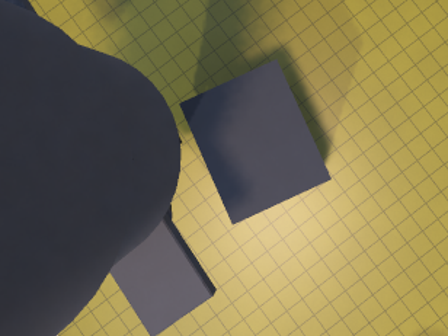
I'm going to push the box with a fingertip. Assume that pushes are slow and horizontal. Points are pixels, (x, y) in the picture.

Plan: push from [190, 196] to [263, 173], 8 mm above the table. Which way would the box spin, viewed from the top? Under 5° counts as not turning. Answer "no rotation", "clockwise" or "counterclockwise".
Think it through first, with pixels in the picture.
In the picture, it goes mostly right.
The center of mass is at [259, 138].
The push's line passes below the center of mass.
Pushing right, below the center of mass, turns it counterclockwise.
Answer: counterclockwise
